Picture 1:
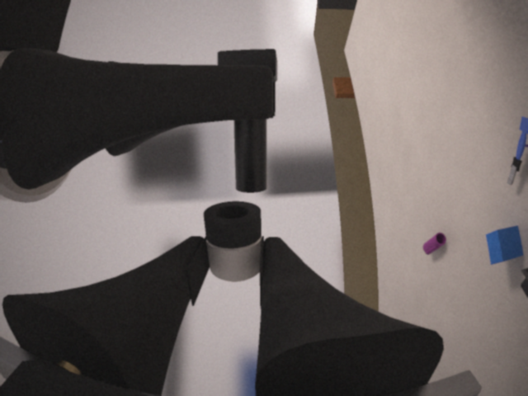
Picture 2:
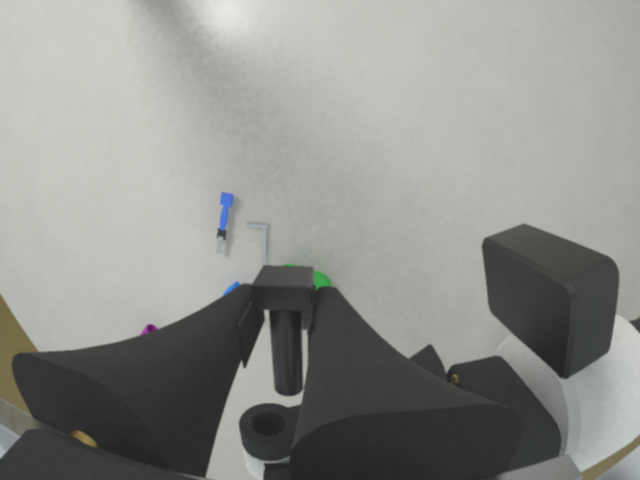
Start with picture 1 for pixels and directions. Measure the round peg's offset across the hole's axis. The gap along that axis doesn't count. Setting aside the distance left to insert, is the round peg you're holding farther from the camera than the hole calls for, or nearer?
Nearer

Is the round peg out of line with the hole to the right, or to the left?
right

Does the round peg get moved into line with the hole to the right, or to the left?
left

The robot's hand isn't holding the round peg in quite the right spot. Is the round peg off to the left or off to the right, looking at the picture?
It's off to the right.
